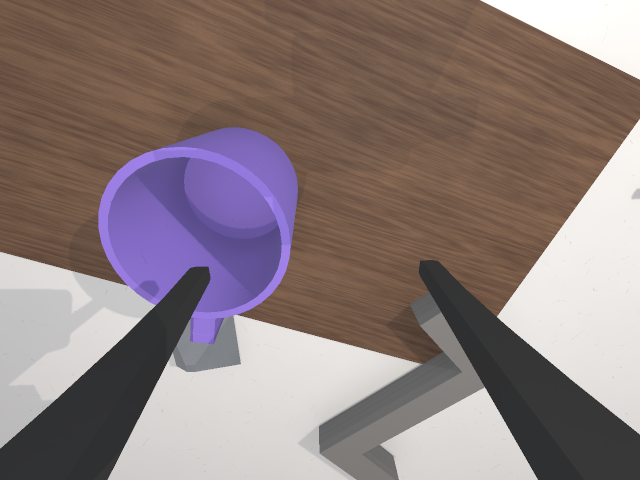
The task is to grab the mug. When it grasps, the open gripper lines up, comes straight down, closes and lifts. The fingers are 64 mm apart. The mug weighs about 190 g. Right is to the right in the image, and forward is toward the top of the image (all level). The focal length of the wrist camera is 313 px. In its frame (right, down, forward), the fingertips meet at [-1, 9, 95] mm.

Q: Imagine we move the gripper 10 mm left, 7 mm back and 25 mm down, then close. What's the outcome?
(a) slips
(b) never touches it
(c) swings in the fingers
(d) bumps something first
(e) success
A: b
